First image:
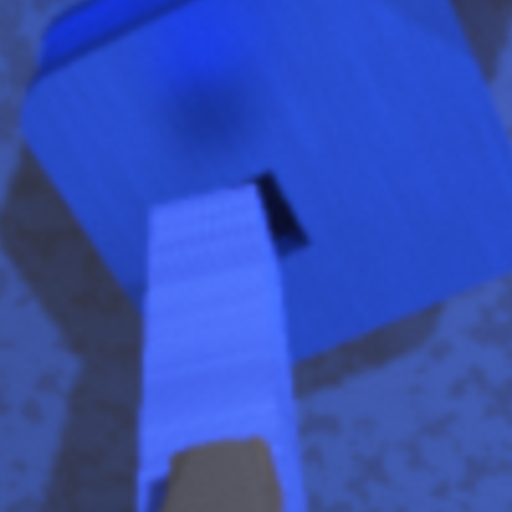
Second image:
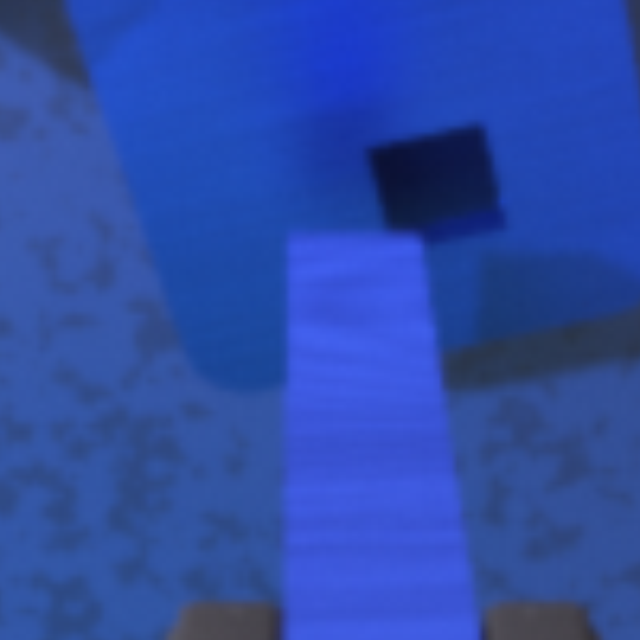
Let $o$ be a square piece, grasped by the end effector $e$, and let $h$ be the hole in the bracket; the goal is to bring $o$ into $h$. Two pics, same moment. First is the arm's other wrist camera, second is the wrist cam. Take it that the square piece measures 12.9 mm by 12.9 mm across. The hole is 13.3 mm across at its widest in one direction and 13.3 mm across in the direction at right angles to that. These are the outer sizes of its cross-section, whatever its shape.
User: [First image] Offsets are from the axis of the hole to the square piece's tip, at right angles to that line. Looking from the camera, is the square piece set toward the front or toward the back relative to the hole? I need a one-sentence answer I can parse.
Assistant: It is set toward the front.
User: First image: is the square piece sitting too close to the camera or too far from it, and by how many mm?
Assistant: too close to the camera, 9.0 mm
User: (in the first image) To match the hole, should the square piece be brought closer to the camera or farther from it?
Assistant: Farther
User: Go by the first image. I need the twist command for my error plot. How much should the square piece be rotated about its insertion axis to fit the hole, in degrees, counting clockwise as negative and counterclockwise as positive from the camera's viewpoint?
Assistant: 13°
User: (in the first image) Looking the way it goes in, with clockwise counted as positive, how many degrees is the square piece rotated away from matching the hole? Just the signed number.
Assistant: +13
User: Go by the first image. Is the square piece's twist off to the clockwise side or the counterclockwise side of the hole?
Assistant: clockwise
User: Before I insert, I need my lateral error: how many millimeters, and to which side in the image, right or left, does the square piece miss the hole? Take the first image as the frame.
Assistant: 4.4 mm, left
